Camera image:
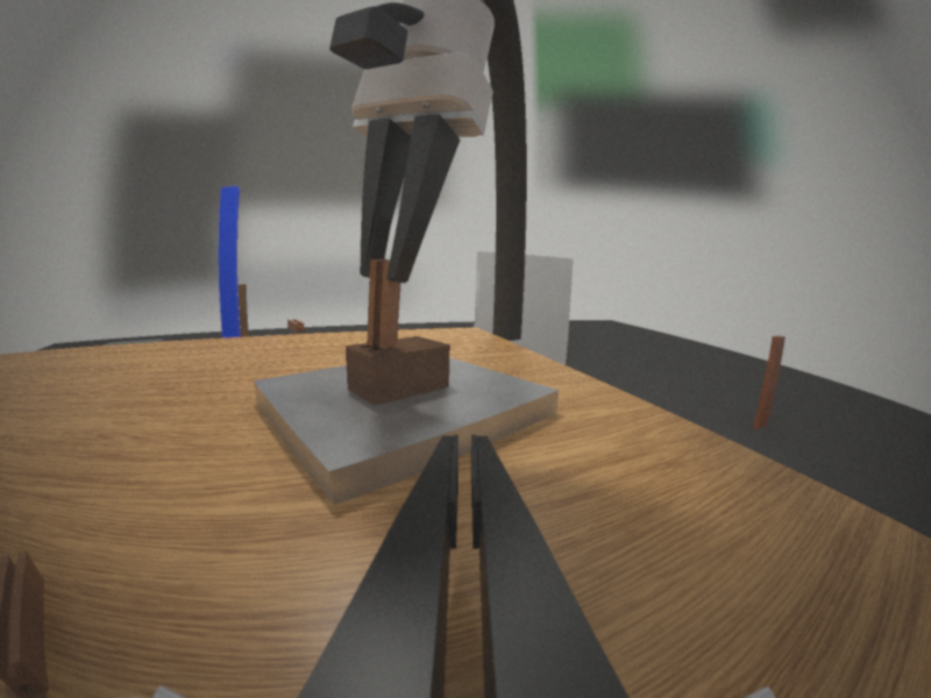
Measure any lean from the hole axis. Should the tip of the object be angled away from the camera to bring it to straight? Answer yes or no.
no
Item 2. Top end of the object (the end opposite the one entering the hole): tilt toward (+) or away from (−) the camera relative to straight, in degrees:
6°
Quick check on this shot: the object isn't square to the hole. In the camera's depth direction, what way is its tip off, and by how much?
Away from the camera, 6°
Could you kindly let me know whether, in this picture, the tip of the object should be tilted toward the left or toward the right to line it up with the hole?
The tip should be tilted toward the right.
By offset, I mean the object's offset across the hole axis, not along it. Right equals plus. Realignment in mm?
-3.8 mm
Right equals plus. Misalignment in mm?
3.8 mm
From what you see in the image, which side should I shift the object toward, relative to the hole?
The left
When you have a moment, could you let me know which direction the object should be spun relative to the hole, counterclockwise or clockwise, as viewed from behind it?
Clockwise
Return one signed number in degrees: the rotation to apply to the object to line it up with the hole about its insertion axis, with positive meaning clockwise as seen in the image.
25
